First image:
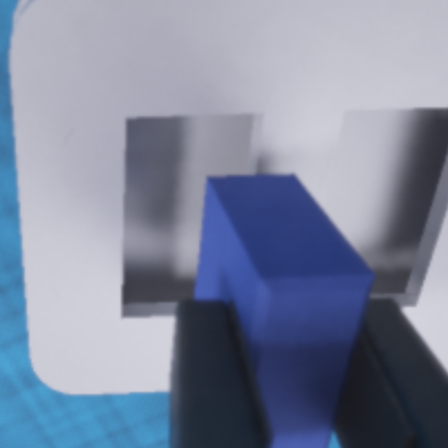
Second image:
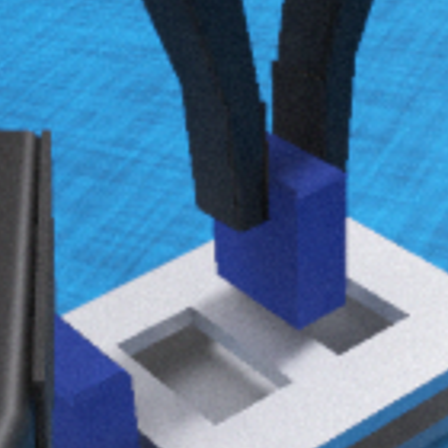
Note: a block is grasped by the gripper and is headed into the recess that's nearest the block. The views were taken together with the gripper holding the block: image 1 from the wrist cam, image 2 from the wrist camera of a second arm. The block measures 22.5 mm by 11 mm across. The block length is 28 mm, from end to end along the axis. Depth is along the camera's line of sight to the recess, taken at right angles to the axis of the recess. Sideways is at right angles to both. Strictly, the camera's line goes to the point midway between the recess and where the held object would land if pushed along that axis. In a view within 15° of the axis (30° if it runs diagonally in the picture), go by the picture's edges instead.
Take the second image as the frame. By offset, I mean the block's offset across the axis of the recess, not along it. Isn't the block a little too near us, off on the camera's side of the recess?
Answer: Yes

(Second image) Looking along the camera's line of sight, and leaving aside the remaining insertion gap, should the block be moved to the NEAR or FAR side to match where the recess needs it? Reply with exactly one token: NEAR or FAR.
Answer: FAR

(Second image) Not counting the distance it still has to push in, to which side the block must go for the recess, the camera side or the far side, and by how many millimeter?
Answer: To the far side, 2.1 mm.

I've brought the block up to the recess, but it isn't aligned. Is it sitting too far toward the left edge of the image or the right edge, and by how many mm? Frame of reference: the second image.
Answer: The left edge, 7.0 mm
